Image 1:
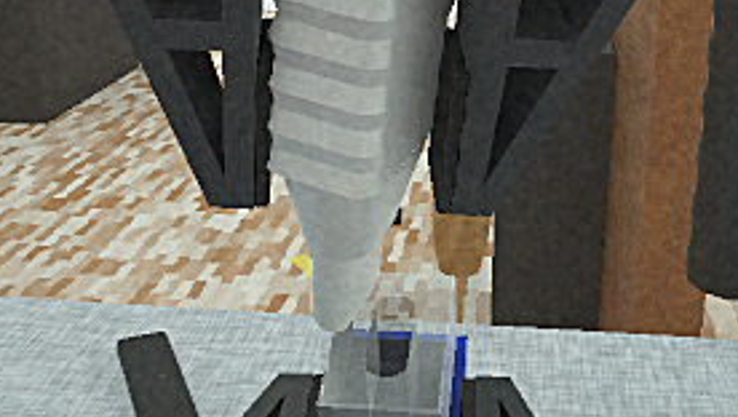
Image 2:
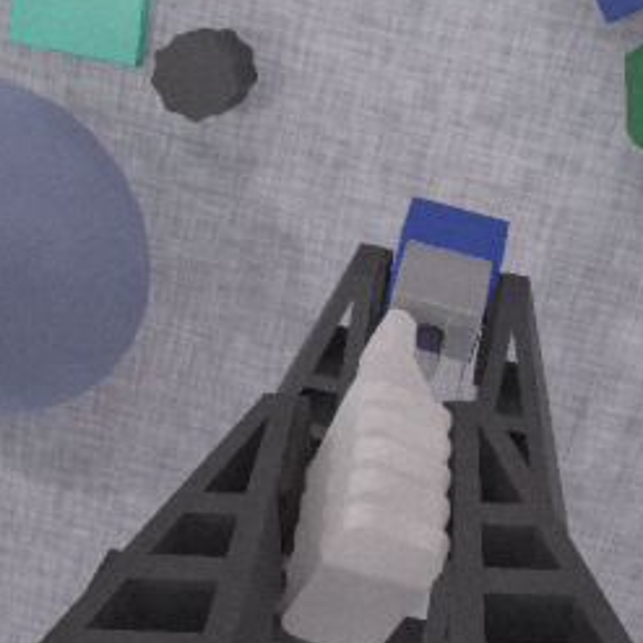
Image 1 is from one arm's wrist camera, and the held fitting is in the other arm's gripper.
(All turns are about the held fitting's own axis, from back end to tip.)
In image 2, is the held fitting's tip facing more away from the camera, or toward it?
away
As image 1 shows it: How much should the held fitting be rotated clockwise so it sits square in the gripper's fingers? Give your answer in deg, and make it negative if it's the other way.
-27
